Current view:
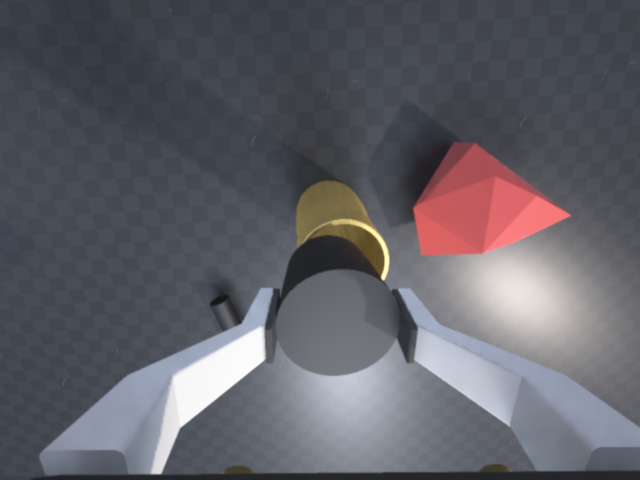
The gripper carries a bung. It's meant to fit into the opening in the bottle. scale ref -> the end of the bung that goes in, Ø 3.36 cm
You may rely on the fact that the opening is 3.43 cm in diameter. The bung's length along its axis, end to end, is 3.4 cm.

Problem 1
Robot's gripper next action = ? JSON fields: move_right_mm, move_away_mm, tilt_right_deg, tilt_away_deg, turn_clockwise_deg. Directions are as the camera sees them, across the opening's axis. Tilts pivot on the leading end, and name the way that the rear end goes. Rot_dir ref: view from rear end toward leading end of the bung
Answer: {"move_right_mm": 6.8, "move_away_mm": 1.8, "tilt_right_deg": -1, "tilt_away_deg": -1, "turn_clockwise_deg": 0}
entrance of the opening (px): (343, 264)
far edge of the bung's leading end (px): (335, 306)
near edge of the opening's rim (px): (334, 224)
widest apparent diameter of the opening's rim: 85 px
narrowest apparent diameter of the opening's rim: 77 px
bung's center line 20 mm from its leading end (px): (333, 300)
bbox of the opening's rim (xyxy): [300, 223, 384, 301]
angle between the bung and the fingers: 4°
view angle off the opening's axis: 25°
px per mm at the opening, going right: 2.5
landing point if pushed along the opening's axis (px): (325, 264)
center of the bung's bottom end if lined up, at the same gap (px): (345, 273)
